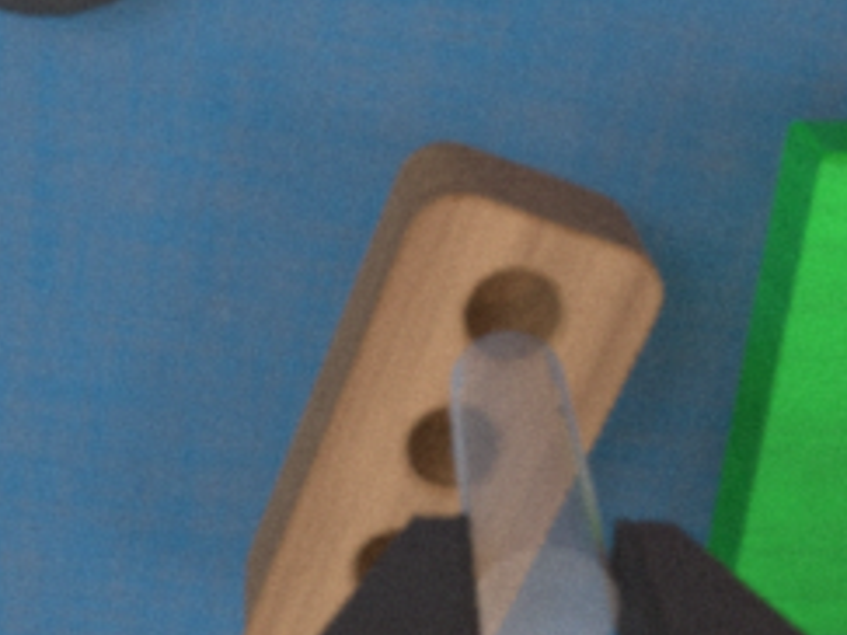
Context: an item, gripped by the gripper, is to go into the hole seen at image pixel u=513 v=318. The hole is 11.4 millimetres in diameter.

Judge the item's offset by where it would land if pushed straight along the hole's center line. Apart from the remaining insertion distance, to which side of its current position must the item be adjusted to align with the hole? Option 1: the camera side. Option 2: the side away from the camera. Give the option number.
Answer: 2

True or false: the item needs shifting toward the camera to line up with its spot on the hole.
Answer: False

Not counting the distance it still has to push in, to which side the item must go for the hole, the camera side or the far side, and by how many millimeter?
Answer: To the far side, 11.0 mm.

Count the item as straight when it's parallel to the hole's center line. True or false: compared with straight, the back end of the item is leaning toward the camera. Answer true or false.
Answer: true

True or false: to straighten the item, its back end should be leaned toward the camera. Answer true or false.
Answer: false

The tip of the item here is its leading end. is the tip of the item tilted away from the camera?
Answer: yes

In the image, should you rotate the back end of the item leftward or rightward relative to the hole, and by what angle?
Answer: Rightward, 2.3°

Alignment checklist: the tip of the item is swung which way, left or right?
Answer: right

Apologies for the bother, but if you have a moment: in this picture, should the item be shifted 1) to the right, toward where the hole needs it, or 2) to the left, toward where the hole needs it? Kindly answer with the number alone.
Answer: 1

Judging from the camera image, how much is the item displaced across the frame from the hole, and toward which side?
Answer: 2.4 mm toward the left

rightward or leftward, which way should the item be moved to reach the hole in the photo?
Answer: rightward
